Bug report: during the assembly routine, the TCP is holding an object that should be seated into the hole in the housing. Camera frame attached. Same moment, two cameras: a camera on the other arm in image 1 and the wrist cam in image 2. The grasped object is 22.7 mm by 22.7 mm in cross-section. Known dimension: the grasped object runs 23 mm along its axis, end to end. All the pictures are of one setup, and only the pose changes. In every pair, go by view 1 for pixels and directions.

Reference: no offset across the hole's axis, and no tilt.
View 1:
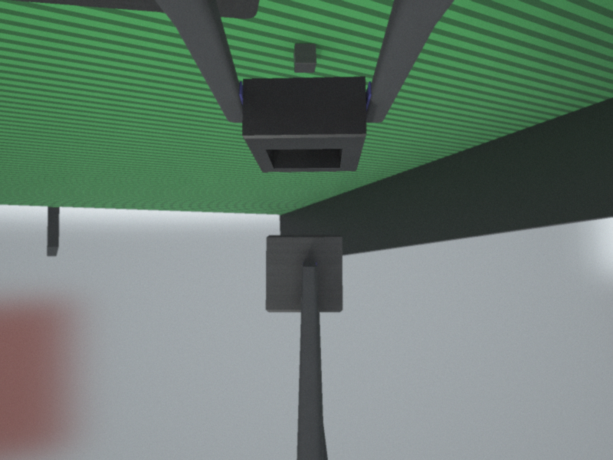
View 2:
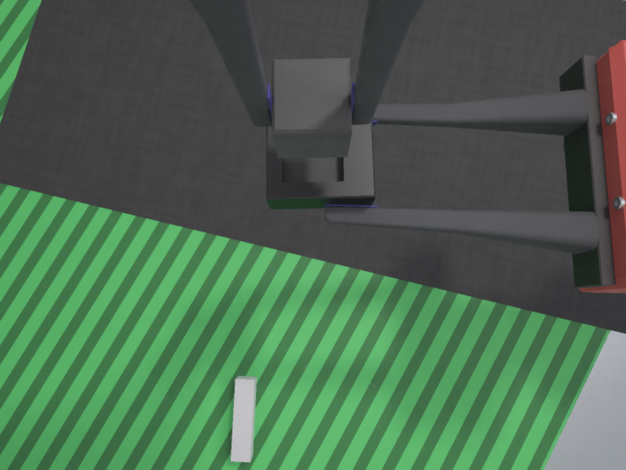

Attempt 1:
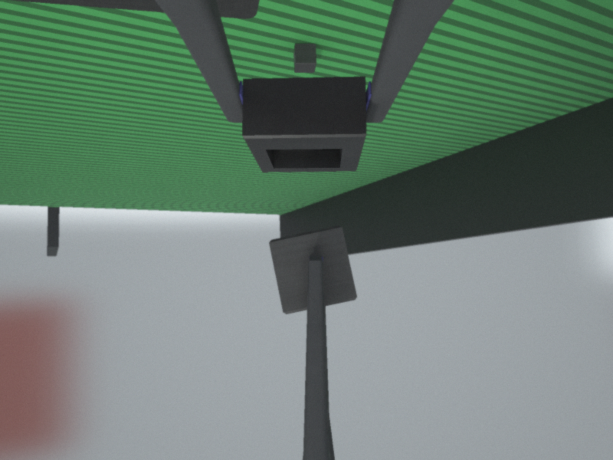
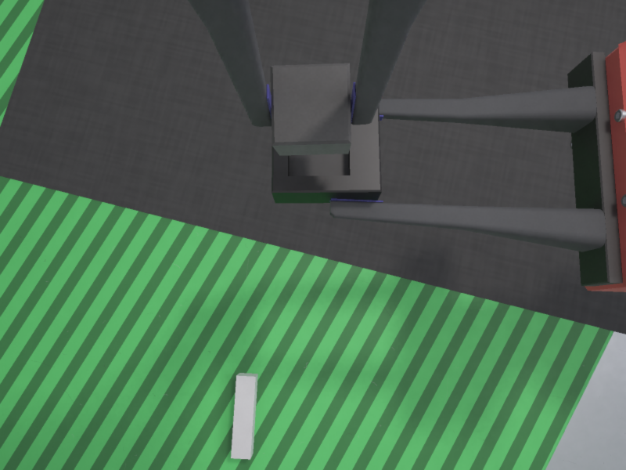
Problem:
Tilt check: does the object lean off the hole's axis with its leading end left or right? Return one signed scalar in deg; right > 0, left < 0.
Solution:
-12
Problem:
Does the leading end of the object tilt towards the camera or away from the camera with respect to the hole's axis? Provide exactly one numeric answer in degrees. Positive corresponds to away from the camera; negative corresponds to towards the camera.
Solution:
-1
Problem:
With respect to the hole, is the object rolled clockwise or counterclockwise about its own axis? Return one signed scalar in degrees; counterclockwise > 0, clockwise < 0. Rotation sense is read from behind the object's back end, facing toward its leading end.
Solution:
1
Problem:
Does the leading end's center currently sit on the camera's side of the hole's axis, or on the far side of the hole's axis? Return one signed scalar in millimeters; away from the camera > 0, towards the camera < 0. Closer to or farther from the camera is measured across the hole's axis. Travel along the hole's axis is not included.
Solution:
1.9
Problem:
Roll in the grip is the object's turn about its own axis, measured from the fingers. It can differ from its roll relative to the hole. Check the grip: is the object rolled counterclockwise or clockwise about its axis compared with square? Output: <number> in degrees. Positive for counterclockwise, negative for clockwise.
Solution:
0
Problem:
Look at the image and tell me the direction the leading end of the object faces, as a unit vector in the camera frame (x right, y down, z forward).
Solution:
[-0.20, -0.97, 0.10]
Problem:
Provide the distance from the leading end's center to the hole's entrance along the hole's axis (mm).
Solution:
24.8

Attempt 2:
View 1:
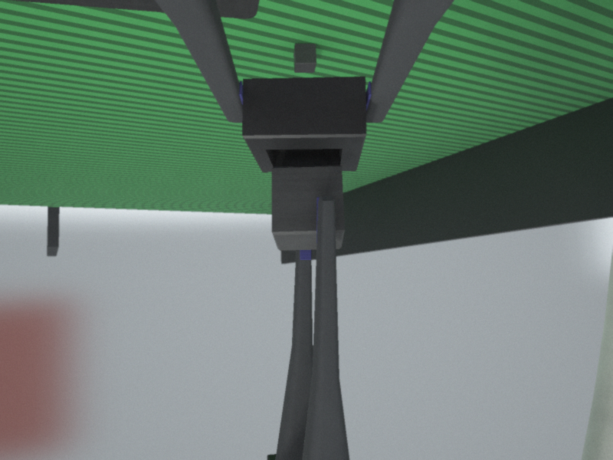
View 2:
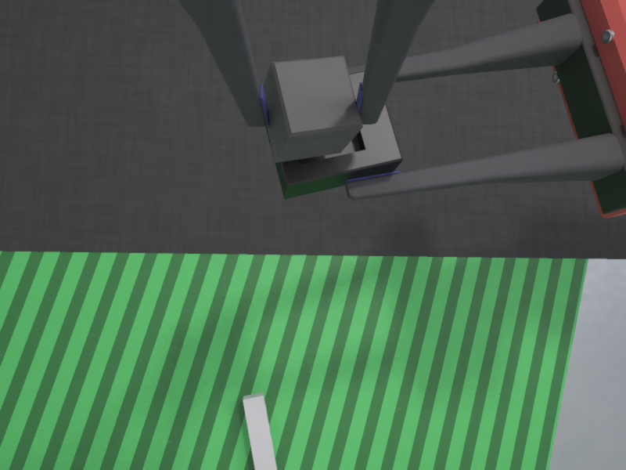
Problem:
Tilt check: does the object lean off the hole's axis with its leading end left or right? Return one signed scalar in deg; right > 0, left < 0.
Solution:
-1
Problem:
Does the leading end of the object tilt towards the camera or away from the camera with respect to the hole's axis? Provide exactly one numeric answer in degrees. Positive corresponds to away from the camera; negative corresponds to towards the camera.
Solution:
9
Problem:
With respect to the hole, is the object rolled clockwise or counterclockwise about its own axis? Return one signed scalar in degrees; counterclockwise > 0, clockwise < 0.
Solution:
-1
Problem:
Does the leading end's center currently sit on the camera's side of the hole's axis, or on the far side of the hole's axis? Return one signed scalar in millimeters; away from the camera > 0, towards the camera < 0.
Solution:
8.9
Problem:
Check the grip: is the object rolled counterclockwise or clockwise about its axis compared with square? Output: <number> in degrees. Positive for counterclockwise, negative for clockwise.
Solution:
13
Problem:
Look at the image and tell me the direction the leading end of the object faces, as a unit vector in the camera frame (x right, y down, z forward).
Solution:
[-0.02, -0.96, 0.27]
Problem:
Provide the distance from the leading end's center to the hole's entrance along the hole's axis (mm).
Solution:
4.2

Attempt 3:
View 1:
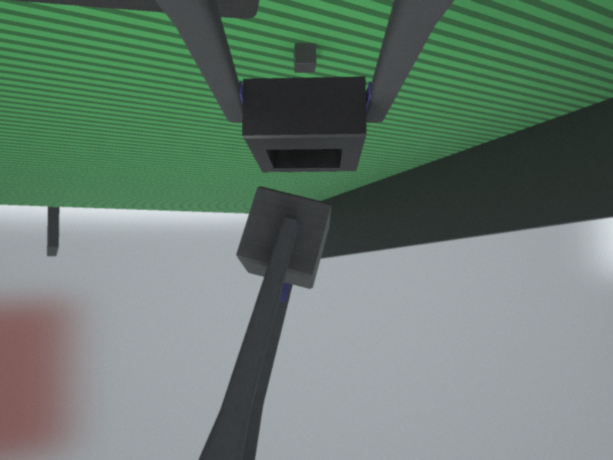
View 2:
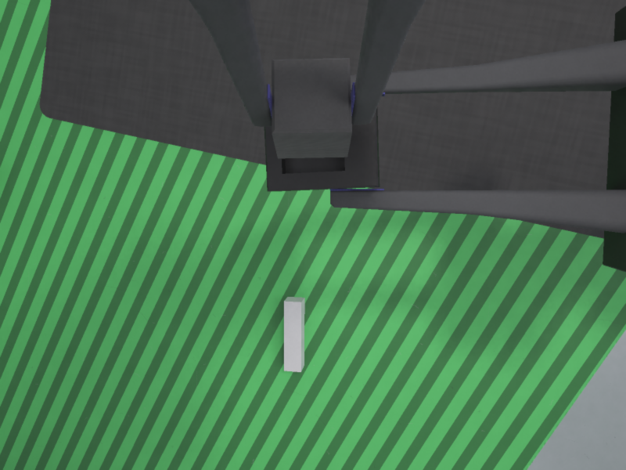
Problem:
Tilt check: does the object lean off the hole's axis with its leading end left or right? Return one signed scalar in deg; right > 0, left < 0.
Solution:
15
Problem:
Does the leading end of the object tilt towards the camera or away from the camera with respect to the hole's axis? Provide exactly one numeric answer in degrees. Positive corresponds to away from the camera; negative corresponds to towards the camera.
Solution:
9
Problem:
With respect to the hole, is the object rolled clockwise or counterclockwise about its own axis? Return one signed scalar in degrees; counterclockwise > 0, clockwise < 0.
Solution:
0
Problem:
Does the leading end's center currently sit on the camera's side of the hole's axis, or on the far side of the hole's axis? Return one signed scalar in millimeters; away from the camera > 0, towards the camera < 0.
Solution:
-2.7
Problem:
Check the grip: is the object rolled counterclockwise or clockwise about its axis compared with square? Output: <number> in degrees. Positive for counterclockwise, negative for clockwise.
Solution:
0
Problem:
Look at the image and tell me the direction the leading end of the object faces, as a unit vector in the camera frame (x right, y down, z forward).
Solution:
[0.26, -0.93, 0.26]
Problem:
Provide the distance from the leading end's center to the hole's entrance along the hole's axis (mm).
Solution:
16.0

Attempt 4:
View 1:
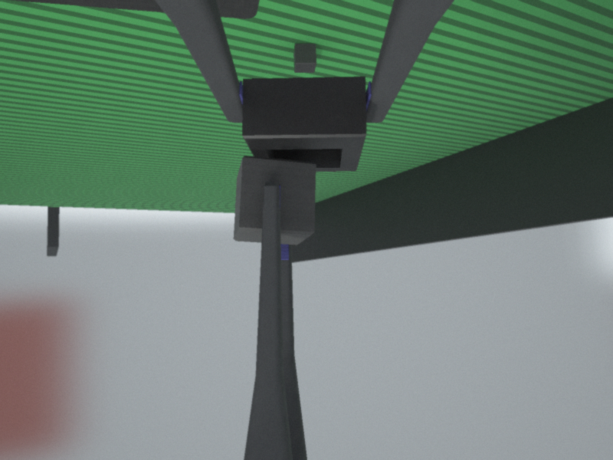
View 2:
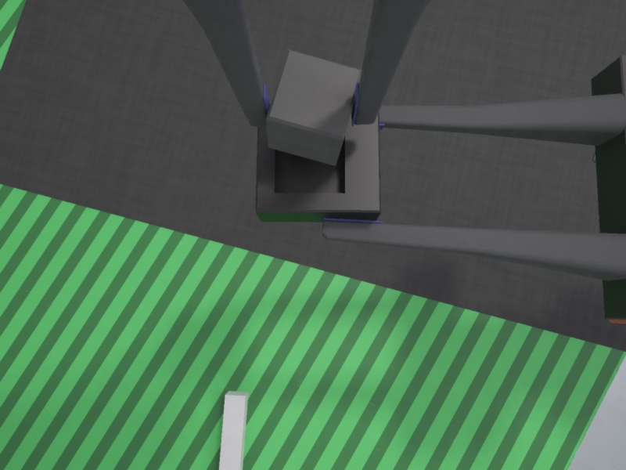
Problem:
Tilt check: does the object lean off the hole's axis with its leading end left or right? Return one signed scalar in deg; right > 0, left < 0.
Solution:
2
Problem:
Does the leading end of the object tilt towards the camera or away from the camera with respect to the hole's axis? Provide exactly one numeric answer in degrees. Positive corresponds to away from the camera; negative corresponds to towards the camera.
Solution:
4
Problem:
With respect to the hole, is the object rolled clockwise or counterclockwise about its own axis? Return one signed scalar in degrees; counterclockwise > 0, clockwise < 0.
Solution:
-15
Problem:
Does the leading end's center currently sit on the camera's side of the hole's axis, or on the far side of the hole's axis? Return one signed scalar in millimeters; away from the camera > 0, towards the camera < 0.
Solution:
0.5
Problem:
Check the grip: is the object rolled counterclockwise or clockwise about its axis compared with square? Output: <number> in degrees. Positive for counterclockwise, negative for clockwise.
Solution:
-16
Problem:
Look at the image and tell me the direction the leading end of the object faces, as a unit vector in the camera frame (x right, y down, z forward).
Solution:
[0.03, -0.98, 0.18]
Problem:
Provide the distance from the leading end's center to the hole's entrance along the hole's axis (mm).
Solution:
3.2
